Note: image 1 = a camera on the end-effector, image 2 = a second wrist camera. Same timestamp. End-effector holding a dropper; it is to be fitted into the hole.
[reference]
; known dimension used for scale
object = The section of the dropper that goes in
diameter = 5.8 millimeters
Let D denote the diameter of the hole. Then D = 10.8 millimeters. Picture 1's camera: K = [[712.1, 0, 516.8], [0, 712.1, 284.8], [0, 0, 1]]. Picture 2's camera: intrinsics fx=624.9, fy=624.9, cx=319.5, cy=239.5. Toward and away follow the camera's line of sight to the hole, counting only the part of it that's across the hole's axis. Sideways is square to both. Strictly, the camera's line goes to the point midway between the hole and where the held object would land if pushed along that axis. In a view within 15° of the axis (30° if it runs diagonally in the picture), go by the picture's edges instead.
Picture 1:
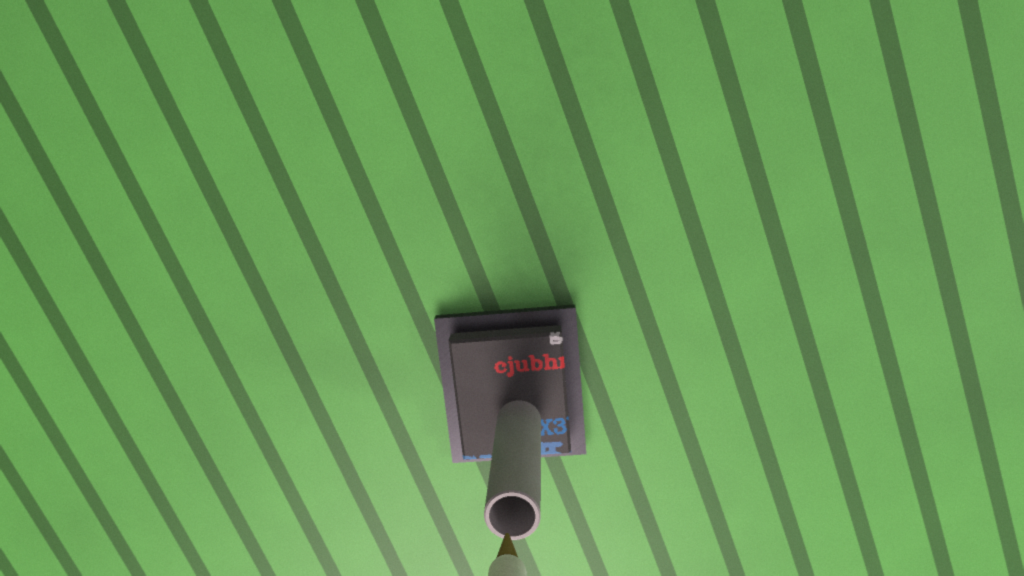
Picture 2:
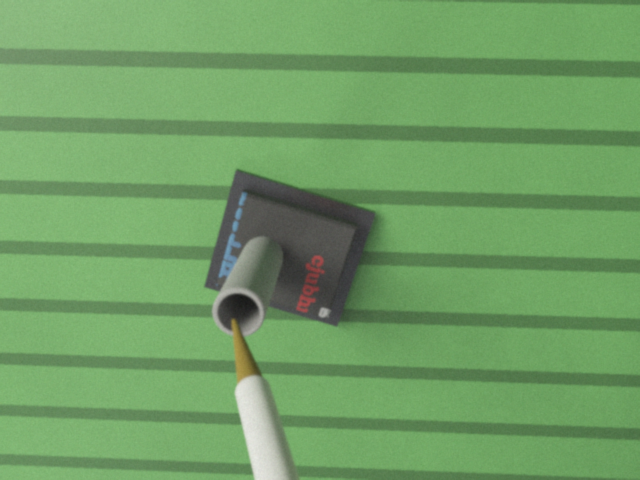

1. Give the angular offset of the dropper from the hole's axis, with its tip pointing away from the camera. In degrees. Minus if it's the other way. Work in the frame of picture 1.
20
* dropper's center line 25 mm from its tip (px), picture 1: [507, 571]
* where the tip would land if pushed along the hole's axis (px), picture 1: [508, 517]
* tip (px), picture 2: [234, 320]
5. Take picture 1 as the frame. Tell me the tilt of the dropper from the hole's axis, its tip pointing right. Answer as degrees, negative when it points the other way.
-1
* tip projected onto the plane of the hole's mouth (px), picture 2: [238, 310]
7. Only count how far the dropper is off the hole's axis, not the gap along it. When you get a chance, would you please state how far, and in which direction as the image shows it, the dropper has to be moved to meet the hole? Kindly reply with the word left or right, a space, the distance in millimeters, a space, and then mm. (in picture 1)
right 0.8 mm
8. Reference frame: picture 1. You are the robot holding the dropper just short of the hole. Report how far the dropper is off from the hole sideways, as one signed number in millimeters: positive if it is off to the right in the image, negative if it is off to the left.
-0.8 mm
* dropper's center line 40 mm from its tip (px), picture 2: [265, 437]
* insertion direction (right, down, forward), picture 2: [0.04, -0.26, 0.96]
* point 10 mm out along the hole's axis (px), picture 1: [510, 542]
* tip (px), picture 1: [507, 535]
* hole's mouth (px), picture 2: [238, 313]
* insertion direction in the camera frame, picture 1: [0.03, -0.27, 0.96]
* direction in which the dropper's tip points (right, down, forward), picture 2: [-0.26, -0.42, 0.87]
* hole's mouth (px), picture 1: [512, 516]
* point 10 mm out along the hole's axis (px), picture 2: [231, 329]
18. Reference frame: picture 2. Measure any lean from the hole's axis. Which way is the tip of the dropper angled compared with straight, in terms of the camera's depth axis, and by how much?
Toward the camera, 2°
